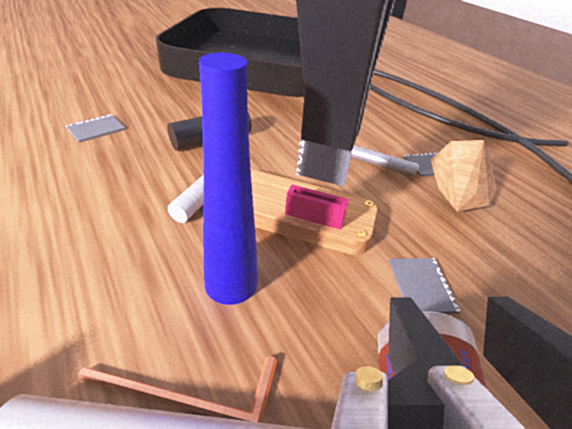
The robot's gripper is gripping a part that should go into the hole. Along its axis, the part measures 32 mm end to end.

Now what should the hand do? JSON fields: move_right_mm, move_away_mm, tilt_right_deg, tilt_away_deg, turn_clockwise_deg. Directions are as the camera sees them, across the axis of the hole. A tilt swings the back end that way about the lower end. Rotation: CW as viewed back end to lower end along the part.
{"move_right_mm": 0.0, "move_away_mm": 0.0, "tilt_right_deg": 0, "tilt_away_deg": 0, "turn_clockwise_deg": 0}
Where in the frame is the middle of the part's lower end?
[320, 179]
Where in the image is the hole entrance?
[317, 196]
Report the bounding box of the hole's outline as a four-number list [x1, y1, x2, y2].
[293, 188, 342, 204]
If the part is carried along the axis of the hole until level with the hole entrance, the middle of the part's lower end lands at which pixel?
[317, 196]
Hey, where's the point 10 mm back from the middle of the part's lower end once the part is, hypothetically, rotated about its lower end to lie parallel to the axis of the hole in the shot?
[323, 162]
